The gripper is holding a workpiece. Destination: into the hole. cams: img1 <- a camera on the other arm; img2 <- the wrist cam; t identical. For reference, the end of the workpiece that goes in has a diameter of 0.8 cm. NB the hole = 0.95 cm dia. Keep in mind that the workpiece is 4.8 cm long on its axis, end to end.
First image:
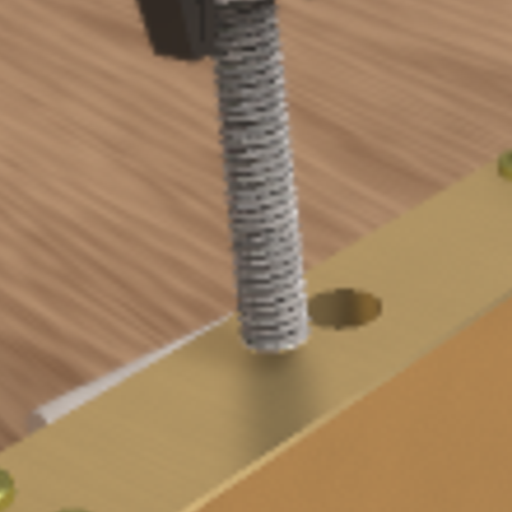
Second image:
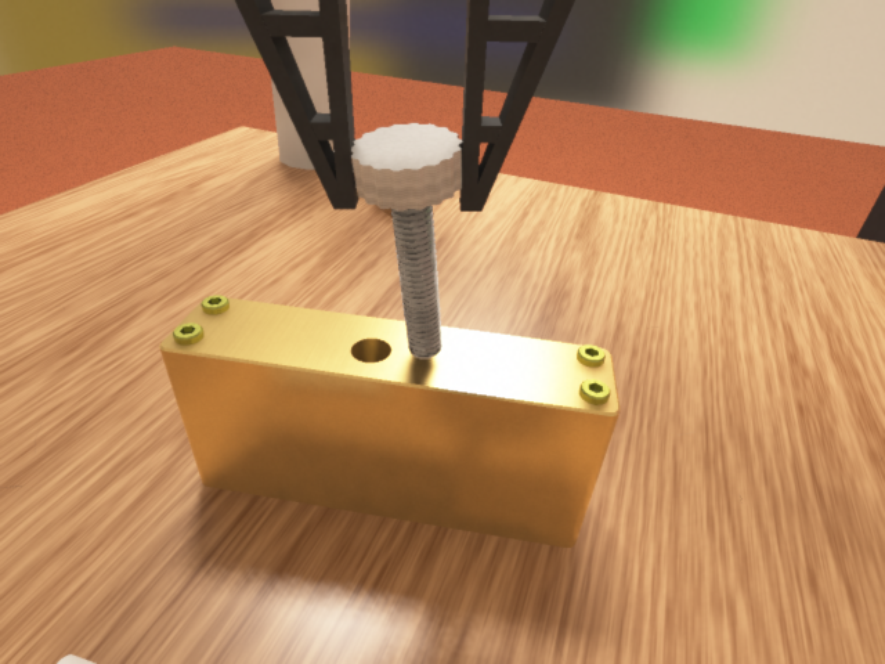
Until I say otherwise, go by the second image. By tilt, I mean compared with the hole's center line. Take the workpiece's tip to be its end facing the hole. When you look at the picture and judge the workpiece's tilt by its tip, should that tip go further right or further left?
The tip should go further left.
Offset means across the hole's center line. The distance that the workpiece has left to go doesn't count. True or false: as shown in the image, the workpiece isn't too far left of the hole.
True
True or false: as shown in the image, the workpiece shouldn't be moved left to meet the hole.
False
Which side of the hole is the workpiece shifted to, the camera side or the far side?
The camera side, 1.8 mm.
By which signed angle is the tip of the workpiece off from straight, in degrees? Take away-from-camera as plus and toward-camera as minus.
+6°
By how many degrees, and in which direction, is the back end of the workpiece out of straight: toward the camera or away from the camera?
6°, toward the camera
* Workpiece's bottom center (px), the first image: (275, 339)
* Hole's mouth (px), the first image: (341, 308)
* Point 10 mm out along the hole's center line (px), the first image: (338, 232)
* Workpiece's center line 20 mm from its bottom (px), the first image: (258, 168)
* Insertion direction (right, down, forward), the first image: [0.04, 0.92, 0.39]
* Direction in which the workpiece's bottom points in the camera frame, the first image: [0.08, 0.96, 0.26]
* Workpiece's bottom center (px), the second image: (425, 347)
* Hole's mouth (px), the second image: (371, 350)
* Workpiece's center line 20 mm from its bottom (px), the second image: (418, 277)
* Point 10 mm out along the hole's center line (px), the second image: (370, 314)
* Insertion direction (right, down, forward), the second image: [-0.05, 0.81, 0.58]
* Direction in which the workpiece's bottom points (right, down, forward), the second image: [0.05, 0.74, 0.67]
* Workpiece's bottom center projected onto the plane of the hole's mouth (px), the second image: (425, 355)
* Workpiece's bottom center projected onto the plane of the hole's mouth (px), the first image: (276, 356)
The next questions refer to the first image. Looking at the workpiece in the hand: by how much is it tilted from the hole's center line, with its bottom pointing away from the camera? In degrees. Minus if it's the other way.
-8
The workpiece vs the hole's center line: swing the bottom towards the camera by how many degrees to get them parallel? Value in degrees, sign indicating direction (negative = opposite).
-8
